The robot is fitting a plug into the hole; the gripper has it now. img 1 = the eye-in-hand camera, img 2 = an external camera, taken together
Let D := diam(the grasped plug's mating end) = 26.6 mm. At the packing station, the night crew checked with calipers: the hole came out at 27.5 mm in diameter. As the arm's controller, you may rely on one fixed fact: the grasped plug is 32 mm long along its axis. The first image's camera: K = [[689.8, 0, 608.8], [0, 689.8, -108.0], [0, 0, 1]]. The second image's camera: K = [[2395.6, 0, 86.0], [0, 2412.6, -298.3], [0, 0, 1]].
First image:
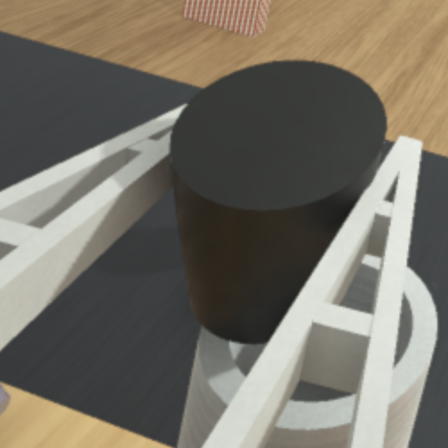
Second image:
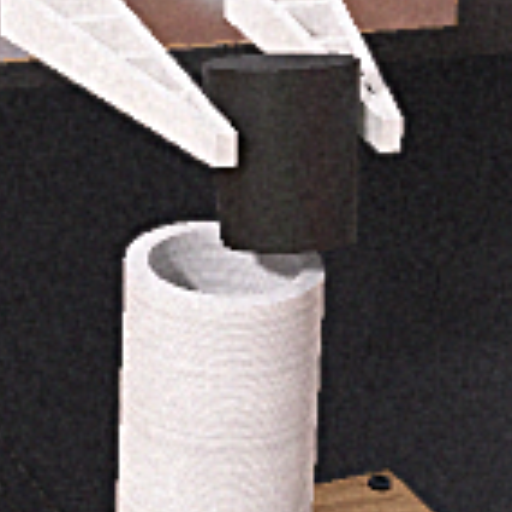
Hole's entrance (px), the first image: (326, 322)
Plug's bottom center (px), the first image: (274, 268)
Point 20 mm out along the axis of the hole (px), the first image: (351, 213)
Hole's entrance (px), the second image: (224, 261)
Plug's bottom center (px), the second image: (288, 241)
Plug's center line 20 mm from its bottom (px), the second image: (283, 127)
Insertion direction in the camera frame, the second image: [-0.03, 0.98, 0.20]
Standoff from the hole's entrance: 4.2 mm
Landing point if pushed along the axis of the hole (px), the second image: (287, 263)
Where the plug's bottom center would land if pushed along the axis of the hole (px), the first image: (270, 290)
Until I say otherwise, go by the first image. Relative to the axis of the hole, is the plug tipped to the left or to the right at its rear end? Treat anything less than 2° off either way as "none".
Left
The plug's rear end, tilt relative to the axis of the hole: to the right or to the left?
Left
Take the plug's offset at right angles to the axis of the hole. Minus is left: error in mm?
-9.5 mm
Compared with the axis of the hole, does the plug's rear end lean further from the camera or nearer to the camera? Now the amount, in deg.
Nearer, 14.1°
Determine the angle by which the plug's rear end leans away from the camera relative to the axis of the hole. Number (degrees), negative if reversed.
-14.1
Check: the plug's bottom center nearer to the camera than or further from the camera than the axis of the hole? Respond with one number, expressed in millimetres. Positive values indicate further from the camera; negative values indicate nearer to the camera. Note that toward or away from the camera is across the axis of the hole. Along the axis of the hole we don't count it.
6.0
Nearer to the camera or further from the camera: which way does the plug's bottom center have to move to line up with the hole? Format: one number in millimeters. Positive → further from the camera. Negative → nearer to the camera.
-6.0
